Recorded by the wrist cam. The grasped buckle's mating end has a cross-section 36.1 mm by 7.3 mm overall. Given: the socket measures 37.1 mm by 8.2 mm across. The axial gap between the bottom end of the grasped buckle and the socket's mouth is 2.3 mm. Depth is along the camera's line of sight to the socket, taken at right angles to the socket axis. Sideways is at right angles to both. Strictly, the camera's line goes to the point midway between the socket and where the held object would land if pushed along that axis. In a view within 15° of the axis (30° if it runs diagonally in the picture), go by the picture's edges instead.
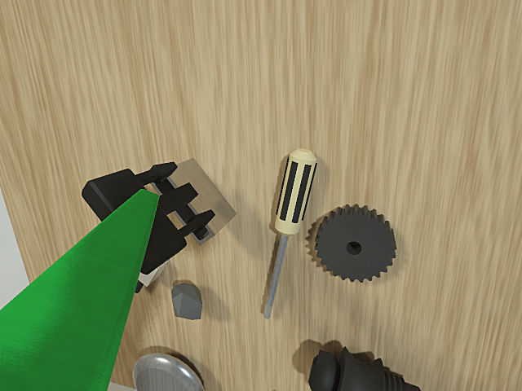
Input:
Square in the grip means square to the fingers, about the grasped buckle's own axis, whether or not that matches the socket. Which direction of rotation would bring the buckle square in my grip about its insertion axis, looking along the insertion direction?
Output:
Counterclockwise
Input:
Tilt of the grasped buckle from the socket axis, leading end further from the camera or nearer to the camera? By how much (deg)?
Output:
nearer, 8 degrees
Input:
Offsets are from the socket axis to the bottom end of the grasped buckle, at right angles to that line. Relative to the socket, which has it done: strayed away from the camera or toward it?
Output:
toward
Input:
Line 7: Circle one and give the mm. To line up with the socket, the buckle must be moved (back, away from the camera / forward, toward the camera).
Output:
Back, away from the camera, 11 mm
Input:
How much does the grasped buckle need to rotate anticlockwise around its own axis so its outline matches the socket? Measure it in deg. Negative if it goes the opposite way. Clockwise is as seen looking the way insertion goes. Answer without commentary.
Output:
-3
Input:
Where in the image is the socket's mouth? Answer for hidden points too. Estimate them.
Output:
[182, 208]
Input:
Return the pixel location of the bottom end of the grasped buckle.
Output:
[190, 192]
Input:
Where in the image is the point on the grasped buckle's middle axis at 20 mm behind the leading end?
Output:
[161, 206]
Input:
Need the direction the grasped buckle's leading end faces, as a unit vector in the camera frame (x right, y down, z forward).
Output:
[0.44, -0.32, 0.84]
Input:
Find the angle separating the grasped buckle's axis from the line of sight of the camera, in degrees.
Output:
43 degrees
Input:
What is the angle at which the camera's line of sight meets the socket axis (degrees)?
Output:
38 degrees
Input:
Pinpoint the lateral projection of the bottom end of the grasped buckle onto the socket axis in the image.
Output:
[179, 210]
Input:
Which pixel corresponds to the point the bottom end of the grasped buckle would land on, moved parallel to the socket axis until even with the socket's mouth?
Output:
[192, 190]
